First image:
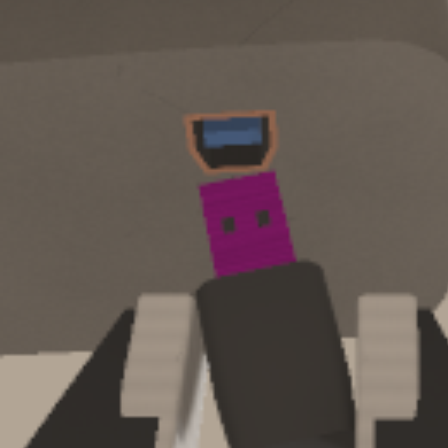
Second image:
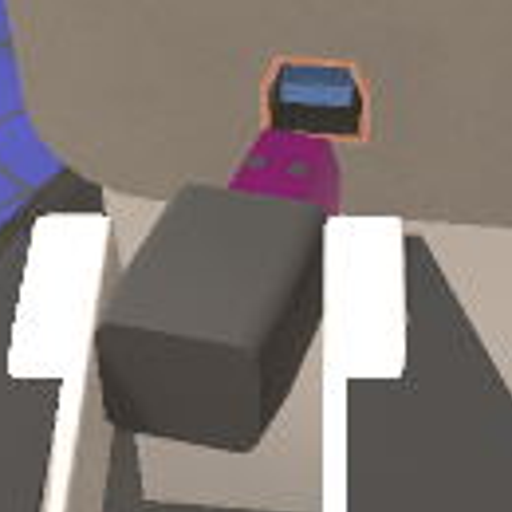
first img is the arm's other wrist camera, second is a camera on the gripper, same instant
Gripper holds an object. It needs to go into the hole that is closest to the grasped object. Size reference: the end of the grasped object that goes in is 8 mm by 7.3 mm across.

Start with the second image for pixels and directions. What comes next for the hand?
Swing the object's rear end 10° right and 8° away from the camera, pivoting on its leading end. Move the object 0.06 cm right and 0.08 cm towards the camera. Then push it straight in.
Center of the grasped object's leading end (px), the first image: (238, 195)
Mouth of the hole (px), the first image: (232, 142)
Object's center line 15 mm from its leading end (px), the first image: (265, 319)
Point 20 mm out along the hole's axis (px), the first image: (232, 283)
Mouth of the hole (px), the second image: (315, 100)
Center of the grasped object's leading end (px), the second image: (296, 168)
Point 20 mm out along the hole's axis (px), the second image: (289, 255)
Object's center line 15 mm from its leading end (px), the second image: (242, 267)
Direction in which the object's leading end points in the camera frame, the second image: [0.24, -0.54, 0.81]
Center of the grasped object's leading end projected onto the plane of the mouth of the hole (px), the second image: (307, 105)
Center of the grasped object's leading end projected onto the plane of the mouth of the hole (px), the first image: (238, 138)
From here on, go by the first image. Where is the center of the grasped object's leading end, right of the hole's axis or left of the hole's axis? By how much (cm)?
Right, 0.07 cm
